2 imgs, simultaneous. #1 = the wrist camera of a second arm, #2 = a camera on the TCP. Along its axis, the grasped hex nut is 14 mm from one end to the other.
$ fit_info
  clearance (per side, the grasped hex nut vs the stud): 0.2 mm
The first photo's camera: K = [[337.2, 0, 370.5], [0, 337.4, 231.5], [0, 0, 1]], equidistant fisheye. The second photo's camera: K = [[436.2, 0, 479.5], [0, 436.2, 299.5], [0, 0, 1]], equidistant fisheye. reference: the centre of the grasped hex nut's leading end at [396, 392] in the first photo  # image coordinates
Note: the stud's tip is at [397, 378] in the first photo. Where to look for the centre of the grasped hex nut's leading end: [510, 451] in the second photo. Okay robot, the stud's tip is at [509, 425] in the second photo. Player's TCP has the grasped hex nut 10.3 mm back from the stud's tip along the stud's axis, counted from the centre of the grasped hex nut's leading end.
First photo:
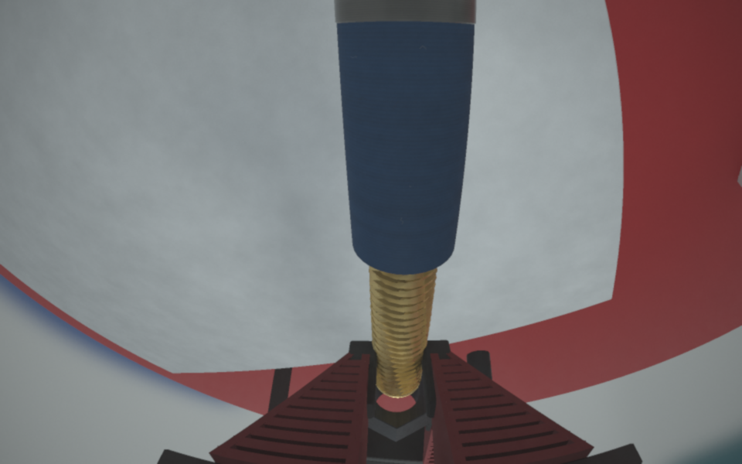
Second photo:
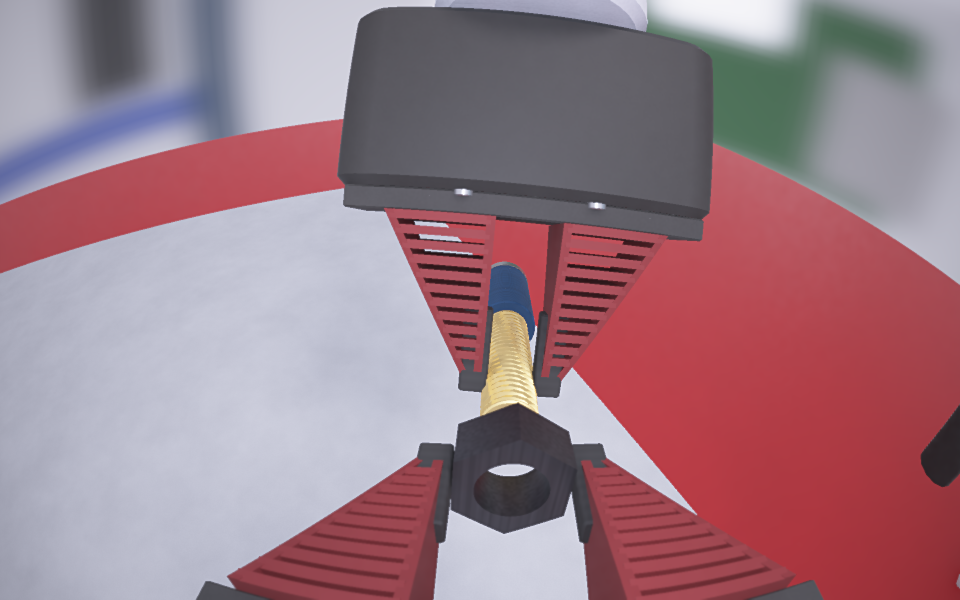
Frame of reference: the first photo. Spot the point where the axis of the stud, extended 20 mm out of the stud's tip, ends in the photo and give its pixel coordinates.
[396, 402]
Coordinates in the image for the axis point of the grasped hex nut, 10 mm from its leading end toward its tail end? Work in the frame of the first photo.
[396, 403]
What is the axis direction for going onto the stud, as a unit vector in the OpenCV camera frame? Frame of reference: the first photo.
[-0.03, -0.81, -0.58]
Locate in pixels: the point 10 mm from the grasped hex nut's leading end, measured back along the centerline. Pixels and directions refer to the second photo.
[511, 480]
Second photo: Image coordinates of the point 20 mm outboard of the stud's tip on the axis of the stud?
[511, 480]
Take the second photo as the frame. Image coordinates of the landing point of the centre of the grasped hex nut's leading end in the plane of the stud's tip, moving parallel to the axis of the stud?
[509, 425]
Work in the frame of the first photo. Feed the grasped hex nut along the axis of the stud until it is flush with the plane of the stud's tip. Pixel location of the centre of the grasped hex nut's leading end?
[397, 378]
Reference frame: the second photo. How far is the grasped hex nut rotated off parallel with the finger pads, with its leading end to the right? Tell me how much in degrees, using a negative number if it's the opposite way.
-1
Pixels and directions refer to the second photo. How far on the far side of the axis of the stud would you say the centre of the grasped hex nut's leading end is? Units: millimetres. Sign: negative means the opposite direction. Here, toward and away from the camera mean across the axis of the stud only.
0
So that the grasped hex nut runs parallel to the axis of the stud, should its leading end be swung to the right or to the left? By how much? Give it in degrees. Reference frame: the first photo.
0 degrees
